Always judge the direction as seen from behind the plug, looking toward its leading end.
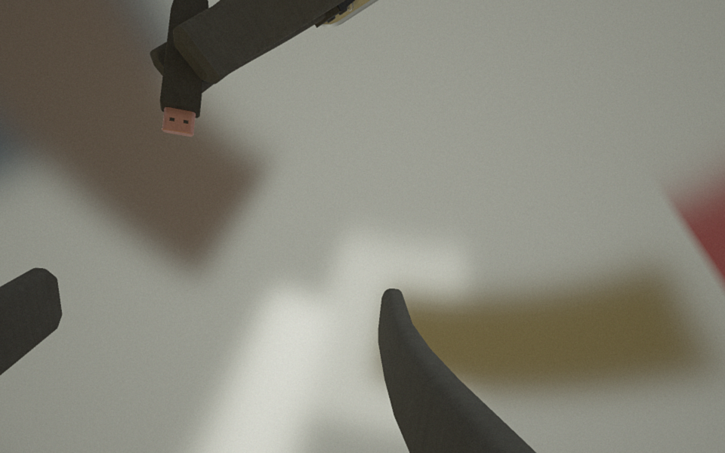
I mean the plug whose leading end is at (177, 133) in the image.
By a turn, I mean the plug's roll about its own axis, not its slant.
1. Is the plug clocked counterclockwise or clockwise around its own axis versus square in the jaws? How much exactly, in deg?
clockwise, 26°
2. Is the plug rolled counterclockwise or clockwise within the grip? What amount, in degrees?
clockwise, 26°
